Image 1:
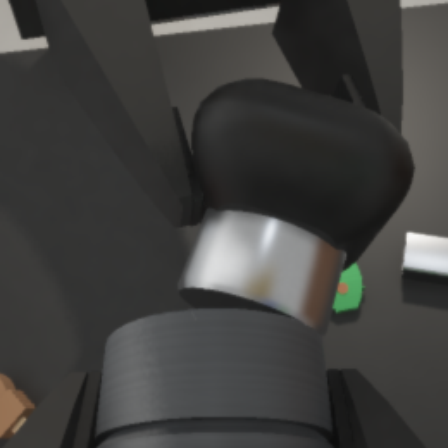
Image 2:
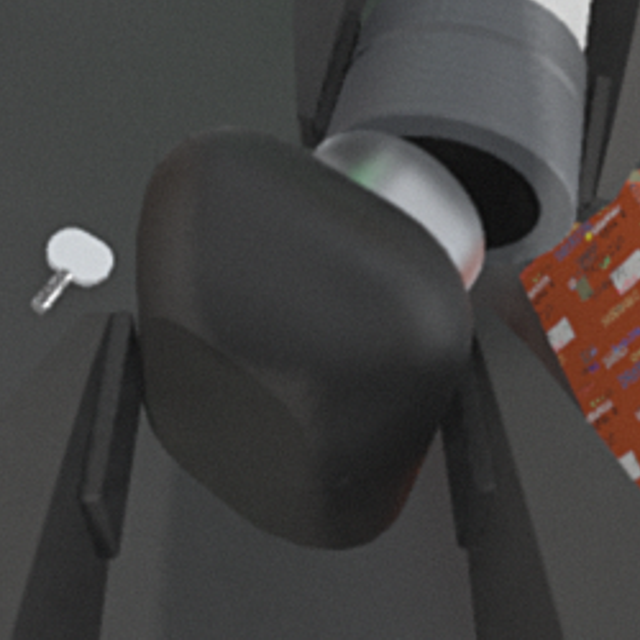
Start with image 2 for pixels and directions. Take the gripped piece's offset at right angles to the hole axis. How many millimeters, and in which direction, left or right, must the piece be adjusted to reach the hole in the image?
6 mm, right
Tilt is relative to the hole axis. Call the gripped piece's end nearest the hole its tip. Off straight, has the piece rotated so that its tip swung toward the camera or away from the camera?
Away from the camera
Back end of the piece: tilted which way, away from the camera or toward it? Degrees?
Toward the camera, 10°
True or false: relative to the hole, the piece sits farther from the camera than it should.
False
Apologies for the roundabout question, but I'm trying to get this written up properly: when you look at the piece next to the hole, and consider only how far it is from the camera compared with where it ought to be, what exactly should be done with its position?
Move it farther from the camera
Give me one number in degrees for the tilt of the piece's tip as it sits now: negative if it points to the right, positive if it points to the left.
-19°
